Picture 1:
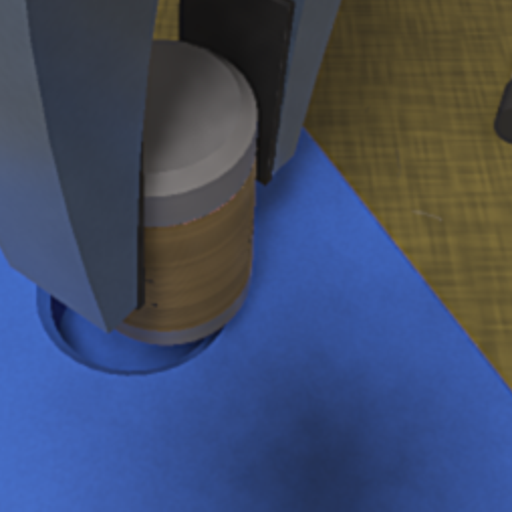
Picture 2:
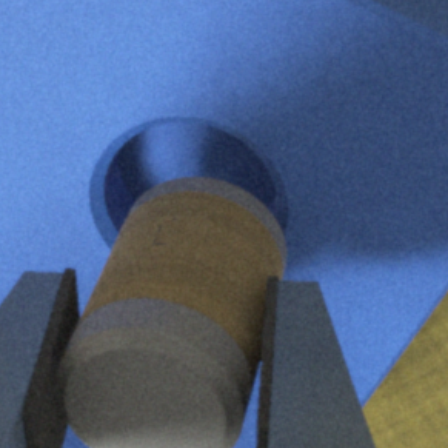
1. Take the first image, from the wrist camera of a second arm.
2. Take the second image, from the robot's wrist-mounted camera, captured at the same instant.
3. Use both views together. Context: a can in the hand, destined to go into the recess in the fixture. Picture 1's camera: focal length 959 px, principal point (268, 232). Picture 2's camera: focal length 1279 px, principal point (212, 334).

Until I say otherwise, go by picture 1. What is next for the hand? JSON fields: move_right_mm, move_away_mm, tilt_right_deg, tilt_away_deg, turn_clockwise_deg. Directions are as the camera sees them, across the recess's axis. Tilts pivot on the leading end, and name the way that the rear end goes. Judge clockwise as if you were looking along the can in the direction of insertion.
{"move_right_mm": -5.5, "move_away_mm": 0.4, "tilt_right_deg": 2, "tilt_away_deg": 3, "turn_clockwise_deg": 0}
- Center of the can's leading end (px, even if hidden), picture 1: (170, 277)
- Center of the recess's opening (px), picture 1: (136, 288)
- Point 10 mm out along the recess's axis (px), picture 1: (133, 252)
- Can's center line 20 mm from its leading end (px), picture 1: (162, 204)
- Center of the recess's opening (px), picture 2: (187, 206)
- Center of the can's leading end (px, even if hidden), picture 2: (207, 241)
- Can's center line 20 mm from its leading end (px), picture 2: (179, 317)
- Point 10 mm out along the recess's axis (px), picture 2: (178, 241)
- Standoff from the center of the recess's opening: 3.0 mm
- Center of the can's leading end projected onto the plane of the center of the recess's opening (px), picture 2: (209, 231)
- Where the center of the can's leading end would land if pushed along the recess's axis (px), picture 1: (170, 288)
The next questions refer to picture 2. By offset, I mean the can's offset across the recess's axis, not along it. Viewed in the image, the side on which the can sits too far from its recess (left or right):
Right
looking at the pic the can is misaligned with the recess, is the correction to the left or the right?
to the left
